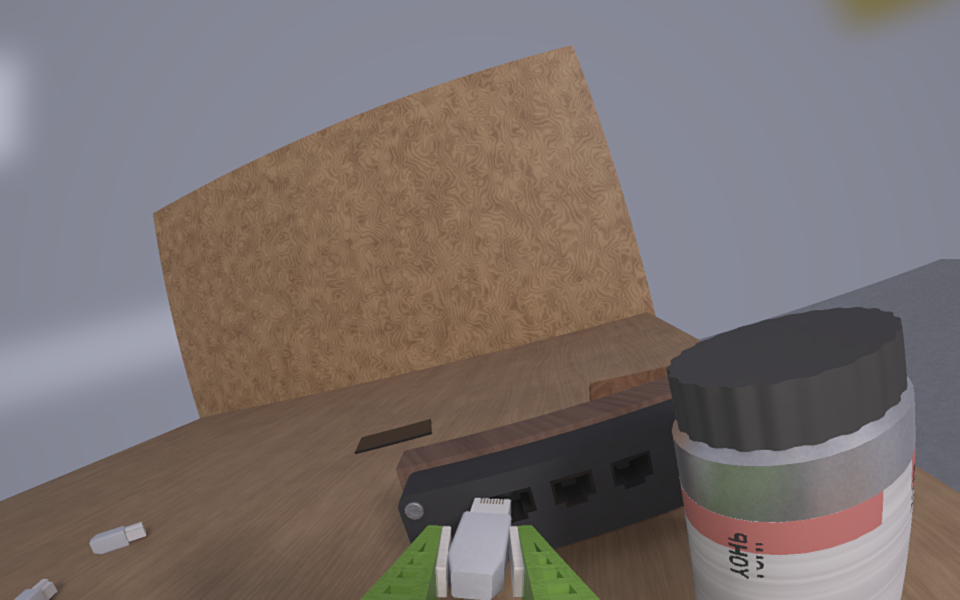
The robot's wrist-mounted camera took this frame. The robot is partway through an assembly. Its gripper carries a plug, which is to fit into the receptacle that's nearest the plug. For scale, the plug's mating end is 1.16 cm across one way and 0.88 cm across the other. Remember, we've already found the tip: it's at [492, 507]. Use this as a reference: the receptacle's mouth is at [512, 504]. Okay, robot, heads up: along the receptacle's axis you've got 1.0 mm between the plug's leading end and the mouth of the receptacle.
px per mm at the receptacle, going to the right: 3.0
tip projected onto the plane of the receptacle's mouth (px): [492, 506]
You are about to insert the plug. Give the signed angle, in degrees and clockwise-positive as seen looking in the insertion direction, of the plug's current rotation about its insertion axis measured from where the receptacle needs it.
+15°
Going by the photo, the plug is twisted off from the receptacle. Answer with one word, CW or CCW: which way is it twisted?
CW
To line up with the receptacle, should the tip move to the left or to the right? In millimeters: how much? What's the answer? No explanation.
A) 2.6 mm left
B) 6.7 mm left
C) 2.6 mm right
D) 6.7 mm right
D
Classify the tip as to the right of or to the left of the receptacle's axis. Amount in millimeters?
left, 6.7 mm
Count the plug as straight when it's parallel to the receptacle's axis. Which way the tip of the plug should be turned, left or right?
It should be turned to the left.
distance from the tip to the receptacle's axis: 6.7 mm
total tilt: 8°
